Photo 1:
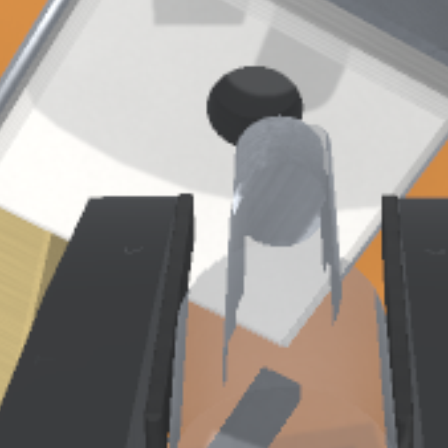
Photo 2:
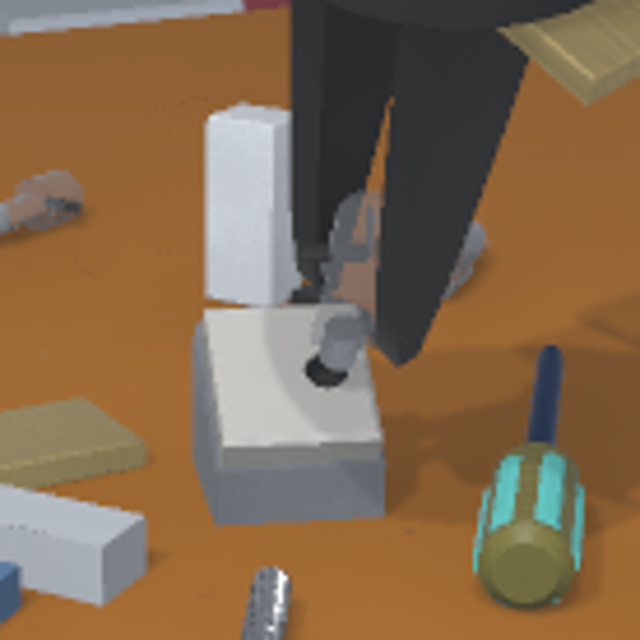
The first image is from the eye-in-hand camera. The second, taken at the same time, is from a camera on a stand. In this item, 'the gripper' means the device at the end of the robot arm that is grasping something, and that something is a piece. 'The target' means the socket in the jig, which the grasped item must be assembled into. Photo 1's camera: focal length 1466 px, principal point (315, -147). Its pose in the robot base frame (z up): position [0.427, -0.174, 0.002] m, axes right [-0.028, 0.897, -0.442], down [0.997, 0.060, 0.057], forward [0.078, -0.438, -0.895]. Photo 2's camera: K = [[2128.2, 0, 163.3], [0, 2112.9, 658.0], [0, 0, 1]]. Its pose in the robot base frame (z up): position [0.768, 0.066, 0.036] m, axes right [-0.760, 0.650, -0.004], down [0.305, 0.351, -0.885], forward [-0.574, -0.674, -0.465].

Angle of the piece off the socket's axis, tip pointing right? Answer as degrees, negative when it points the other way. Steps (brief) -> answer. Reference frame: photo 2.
Tip at (337, 356)
30 mm back along its center line: (364, 259)
If it were straight, that would be at (356, 260)
The difference has a component of 8.0 px right
At about 5.06 px/mm, that's 8.0 / 5.06 = 1.6 mm
Its tail end leans asin(1.6 / 30) = 3° that way, so its tip points left
Answer: -3

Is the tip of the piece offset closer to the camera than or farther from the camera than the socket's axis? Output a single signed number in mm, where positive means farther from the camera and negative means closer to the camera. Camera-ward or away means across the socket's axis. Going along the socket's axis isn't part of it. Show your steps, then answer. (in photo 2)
Photo 2: tip at (337, 356), socket at (326, 370)
Photo 1: tip at (279, 153), socket at (254, 108)
Let g be the gap along the axis, d the offset away from photo 2's camera, and s the offset to the right in photo 2
s ≈ 1.8 mm
In photo 2 it looks 3.4 mm out along the axis: 0.64 g + 0.77 d = 3.4
In photo 1 it looks 3.9 mm out along the axis: 0.52 g - 0.6 d - 0.61 s = 3.9
Solving: g = 7.5 mm, d = -1.8 mm
Answer: -1.8

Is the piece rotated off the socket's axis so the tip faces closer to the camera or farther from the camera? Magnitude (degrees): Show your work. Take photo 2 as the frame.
If it were straight, the piece would be seen about 40° from end-on
It's seen about 41° from end-on
Its tail end leans 41 - 40 = 1° farther from the camera, so its tip points closer to the camera
Answer: 1 deg closer

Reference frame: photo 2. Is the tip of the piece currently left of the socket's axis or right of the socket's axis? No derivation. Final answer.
right
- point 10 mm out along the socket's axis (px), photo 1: (250, 166)
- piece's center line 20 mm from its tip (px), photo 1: (281, 283)
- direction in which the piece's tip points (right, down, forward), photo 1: [-0.03, -0.32, 0.95]
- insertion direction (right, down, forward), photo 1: [0.00, -0.36, 0.93]
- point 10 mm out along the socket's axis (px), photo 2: (331, 340)
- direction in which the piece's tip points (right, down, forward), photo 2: [-0.11, 0.52, 0.85]
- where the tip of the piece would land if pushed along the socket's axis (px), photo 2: (332, 379)
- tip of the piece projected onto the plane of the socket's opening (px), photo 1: (281, 110)

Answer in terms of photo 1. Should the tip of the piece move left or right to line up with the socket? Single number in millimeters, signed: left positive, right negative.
2.5

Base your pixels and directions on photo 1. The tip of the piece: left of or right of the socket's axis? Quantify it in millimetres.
2.5 mm right

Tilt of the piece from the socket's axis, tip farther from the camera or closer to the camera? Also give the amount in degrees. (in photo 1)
3 deg farther

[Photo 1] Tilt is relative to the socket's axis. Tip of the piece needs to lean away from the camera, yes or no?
No
